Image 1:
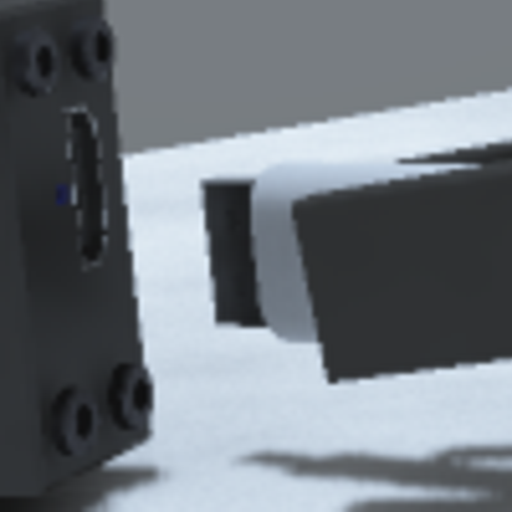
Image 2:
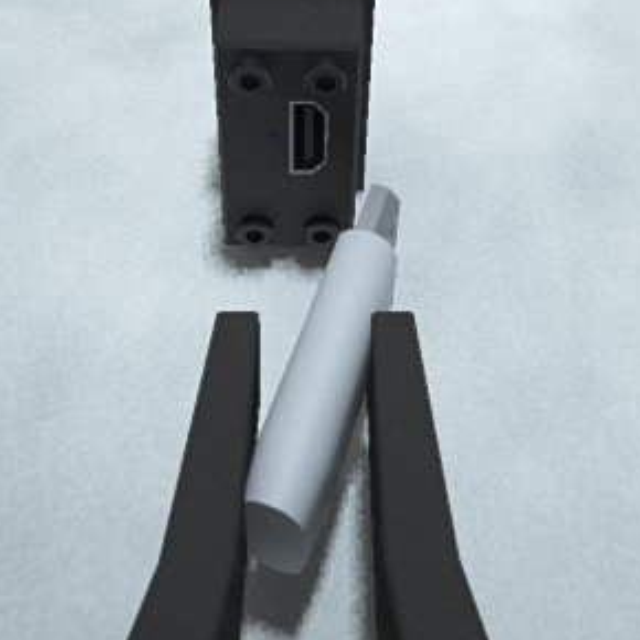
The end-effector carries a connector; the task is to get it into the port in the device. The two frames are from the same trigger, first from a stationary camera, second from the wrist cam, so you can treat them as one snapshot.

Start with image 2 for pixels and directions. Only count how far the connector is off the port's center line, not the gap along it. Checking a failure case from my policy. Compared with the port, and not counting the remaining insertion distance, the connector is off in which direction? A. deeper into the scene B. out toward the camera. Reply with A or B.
A

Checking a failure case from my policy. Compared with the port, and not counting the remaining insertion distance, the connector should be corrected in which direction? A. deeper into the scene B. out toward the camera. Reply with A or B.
B

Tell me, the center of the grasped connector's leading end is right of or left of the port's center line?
Right

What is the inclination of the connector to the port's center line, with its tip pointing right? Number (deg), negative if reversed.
19

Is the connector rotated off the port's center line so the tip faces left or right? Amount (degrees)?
Right, 19 degrees

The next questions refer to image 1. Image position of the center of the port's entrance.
(88,185)

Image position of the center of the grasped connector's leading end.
(222,248)

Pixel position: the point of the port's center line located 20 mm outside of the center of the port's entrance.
(267,174)

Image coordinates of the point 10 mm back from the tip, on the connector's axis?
(291,251)

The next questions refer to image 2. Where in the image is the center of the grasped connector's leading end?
(384,217)

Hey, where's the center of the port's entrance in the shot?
(308,138)

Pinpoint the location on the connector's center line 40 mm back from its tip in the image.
(282,507)

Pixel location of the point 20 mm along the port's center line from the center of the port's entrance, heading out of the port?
(304,251)

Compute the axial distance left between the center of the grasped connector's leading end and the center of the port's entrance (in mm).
8 mm

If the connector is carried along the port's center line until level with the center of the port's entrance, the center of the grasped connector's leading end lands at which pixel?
(381,176)

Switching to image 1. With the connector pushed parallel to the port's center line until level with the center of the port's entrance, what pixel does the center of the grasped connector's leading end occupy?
(155,251)
